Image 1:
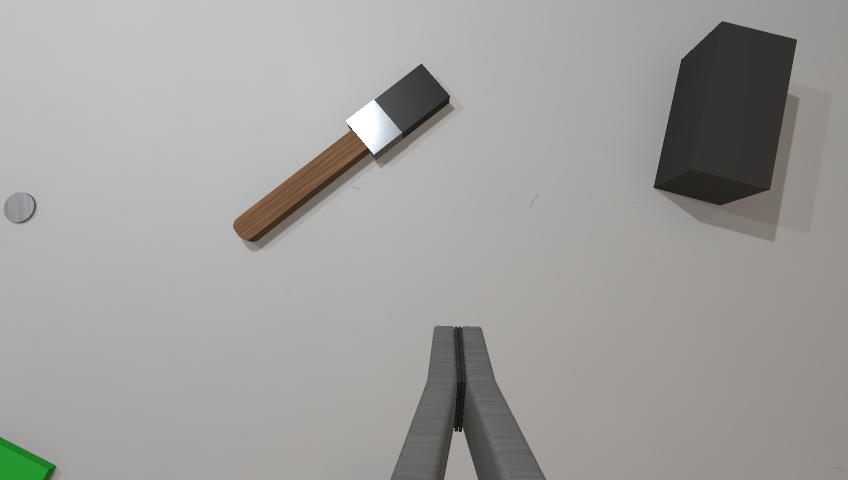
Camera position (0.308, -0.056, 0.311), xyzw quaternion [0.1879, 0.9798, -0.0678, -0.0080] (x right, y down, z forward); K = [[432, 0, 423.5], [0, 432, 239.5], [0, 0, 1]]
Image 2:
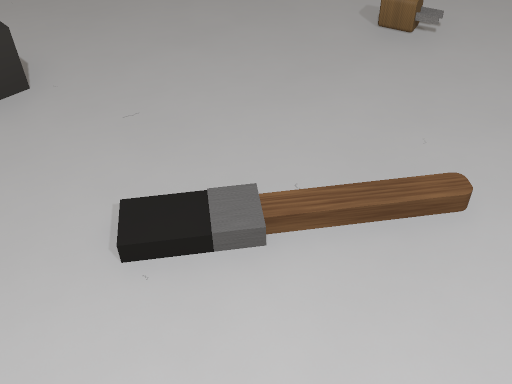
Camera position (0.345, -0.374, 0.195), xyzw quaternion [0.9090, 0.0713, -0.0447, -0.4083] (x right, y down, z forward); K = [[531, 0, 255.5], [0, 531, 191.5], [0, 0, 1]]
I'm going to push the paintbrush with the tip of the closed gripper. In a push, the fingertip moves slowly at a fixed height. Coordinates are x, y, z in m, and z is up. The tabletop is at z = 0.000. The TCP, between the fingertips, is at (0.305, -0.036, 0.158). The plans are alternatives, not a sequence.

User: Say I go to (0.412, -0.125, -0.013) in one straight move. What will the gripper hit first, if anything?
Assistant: The table

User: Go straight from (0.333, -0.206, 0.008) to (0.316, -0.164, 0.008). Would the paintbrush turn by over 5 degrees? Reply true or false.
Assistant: true

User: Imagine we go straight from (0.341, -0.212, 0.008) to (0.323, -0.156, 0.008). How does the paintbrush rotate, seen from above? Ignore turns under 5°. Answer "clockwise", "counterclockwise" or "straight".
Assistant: counterclockwise
